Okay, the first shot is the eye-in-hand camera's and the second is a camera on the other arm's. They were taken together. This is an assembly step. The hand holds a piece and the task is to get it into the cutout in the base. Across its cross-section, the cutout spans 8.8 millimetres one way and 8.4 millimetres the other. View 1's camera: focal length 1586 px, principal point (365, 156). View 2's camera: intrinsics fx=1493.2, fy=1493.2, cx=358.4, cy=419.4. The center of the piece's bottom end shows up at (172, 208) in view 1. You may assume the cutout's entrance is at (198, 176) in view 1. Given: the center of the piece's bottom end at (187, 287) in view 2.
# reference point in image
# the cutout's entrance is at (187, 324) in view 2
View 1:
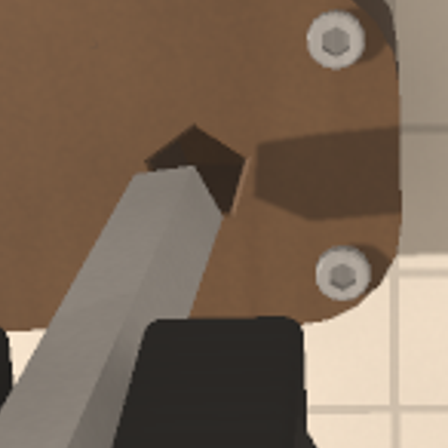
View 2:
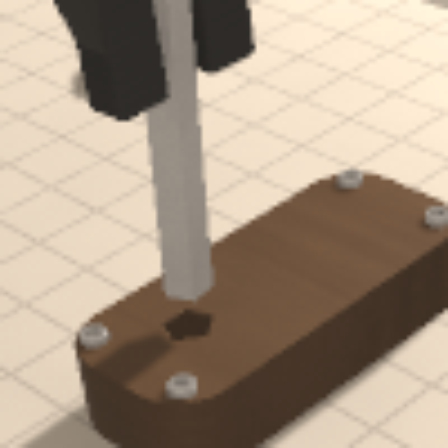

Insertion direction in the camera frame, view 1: [0.01, -0.32, 0.95]
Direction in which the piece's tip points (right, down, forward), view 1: [0.02, -0.27, 0.96]
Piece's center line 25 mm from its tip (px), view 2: (175, 161)
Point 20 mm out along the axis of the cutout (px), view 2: (173, 226)
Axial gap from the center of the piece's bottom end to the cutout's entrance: 6.5 mm
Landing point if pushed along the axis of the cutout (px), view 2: (191, 318)
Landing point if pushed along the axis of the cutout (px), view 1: (181, 183)
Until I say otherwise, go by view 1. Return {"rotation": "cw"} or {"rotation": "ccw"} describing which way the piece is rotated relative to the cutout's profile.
{"rotation": "cw"}
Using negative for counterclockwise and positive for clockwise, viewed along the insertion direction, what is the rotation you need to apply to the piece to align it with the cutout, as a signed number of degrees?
-28°
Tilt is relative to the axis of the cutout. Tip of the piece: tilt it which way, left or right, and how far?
2° to the left
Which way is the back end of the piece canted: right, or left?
It's canted left.
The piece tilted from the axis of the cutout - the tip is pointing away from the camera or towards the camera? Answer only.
Away
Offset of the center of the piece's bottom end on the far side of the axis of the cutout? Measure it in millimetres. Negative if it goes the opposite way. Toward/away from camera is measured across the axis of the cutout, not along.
+1.2
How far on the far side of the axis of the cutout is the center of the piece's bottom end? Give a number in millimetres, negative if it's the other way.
+1.2
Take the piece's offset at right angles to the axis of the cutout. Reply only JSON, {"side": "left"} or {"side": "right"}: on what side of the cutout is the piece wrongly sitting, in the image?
{"side": "left"}
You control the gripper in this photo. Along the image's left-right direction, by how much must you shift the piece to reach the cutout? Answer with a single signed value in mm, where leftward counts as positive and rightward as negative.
-1.3 mm
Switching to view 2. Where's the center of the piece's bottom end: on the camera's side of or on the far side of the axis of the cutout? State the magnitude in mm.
1.5 mm to the far side
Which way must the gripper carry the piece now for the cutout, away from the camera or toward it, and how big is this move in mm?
Toward the camera, 1.5 mm.
